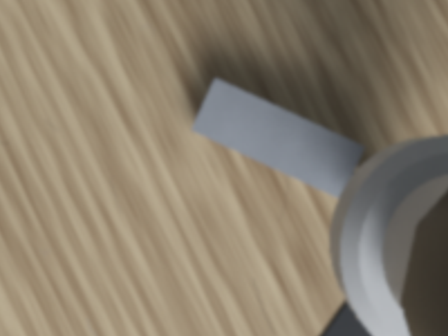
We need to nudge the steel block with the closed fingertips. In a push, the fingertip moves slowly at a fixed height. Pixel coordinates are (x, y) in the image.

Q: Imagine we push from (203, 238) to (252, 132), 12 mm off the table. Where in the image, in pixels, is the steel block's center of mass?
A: (277, 138)

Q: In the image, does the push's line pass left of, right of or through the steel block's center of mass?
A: Left of it

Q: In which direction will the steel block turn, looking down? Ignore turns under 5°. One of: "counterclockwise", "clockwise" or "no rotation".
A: clockwise
